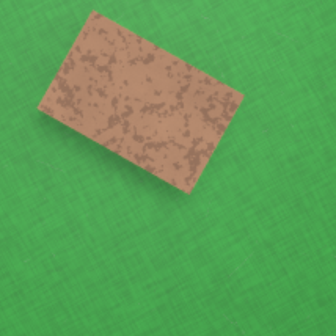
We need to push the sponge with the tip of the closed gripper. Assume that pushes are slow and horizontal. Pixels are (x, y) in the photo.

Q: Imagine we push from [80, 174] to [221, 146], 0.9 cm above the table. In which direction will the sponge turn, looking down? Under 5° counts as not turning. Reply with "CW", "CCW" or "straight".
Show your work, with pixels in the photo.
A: In the photo, it goes mostly right.
The center of mass is at [139, 101].
The push's line passes below the center of mass.
Pushing right, below the center of mass, turns it counterclockwise.
Answer: CCW
